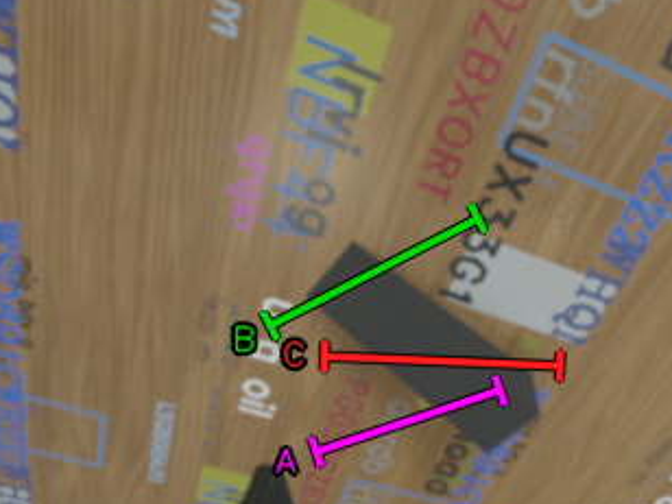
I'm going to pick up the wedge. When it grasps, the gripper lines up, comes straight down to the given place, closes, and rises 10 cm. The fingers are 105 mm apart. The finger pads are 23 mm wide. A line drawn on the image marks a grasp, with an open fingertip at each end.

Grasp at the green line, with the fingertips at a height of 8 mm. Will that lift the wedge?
No.
